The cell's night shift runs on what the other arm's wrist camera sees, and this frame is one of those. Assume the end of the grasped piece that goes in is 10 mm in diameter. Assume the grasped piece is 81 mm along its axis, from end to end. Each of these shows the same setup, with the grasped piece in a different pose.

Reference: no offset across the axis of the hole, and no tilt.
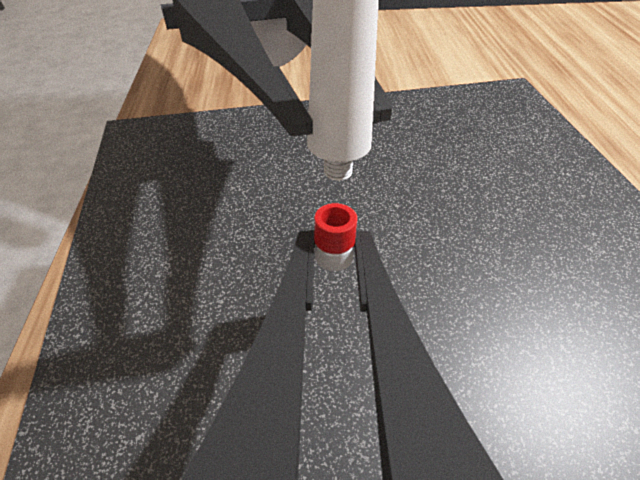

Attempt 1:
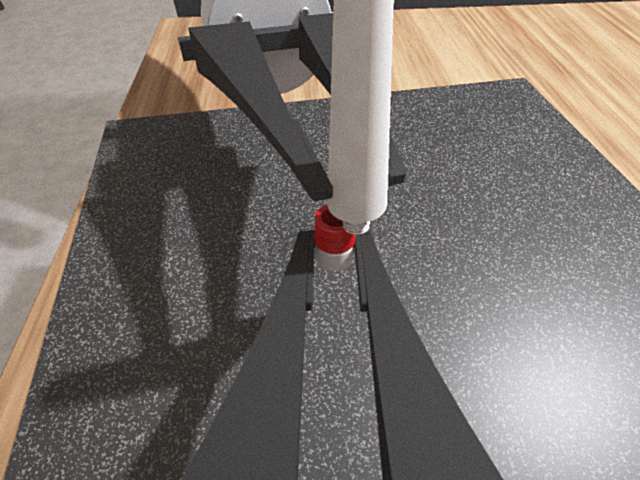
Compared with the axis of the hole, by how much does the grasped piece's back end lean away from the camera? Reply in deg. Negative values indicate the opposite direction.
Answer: -1

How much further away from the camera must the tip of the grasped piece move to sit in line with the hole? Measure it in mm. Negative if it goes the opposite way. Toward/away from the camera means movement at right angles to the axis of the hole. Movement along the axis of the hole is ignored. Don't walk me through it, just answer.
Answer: 5

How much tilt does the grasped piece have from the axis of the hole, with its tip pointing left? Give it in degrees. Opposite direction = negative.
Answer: -3
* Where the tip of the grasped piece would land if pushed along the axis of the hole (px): (356, 227)

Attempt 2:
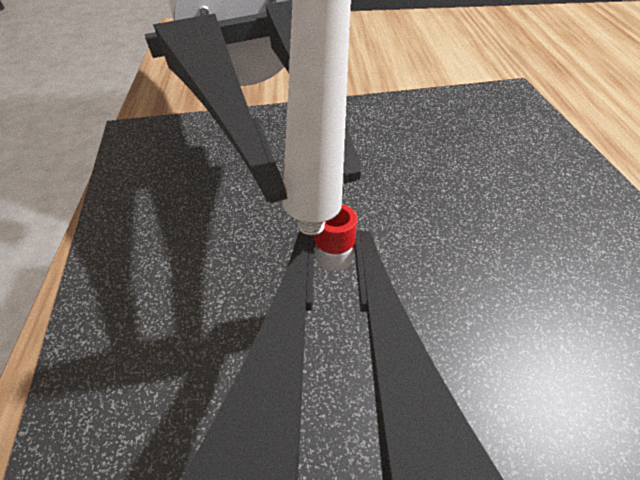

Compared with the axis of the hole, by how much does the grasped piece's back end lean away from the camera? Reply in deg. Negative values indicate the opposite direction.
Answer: 1

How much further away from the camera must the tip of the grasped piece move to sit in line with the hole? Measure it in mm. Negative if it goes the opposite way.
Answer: 6

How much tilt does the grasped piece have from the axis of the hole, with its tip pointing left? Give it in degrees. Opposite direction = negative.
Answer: 3
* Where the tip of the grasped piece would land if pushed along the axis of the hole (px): (310, 227)

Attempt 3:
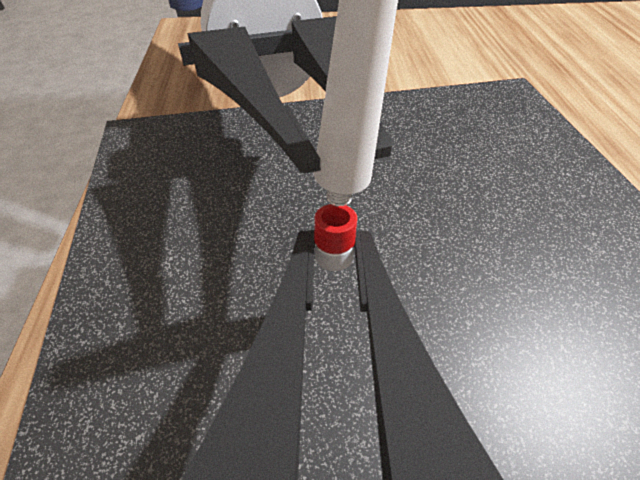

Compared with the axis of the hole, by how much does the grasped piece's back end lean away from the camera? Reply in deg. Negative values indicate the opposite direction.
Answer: -3

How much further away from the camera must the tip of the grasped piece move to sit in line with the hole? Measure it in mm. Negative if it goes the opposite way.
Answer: -5

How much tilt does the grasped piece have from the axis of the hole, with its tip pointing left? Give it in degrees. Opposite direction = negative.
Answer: 4
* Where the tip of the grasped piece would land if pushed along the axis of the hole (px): (338, 208)

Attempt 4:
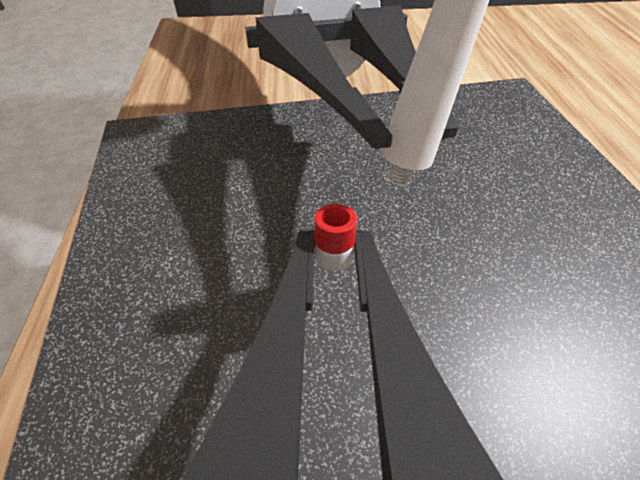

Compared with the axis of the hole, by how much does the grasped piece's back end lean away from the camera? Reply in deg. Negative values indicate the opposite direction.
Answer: 3

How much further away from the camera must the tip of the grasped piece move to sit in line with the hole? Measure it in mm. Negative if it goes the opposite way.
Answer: -22

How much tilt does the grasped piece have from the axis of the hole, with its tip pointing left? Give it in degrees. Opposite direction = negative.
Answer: 8
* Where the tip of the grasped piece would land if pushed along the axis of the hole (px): (396, 187)
